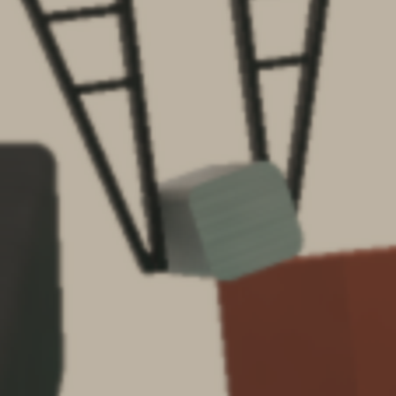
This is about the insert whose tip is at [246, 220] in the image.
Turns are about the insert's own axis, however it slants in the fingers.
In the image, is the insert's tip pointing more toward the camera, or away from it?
Toward

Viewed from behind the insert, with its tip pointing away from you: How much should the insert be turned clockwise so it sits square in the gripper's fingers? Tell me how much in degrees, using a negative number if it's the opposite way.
-10.9

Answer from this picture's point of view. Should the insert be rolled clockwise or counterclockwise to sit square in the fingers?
Clockwise

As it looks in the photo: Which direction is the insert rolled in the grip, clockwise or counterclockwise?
Counterclockwise
